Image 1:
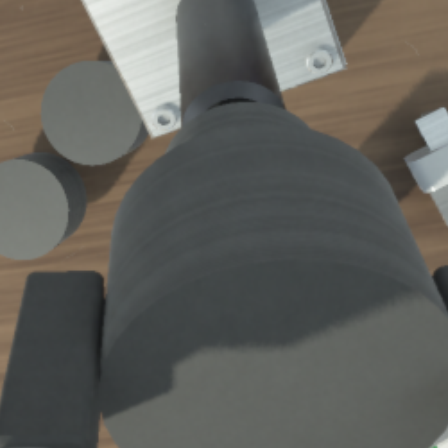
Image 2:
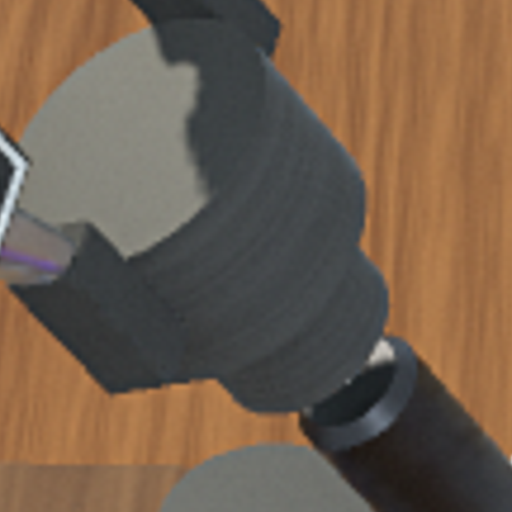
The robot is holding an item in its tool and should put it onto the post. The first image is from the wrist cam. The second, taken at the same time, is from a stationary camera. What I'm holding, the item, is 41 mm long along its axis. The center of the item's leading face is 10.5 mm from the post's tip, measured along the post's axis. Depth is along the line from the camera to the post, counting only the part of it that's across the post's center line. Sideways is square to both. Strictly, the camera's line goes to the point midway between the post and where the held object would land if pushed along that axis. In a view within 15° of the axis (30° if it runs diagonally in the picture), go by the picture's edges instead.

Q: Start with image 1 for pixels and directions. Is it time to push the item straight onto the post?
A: Yes. It's lined up and straight, so push it straight on.
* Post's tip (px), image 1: (236, 134)
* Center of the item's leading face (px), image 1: (242, 171)
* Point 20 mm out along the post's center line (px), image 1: (249, 209)
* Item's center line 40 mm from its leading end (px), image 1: (279, 387)
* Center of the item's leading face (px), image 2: (307, 335)
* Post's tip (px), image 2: (349, 382)
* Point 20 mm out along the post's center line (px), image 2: (268, 292)
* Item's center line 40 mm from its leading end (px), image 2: (138, 148)
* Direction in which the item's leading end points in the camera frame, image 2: [0.50, 0.64, 0.59]
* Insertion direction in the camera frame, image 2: [0.50, 0.64, 0.59]
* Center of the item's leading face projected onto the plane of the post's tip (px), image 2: (349, 382)
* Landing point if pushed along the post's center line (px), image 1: (236, 134)
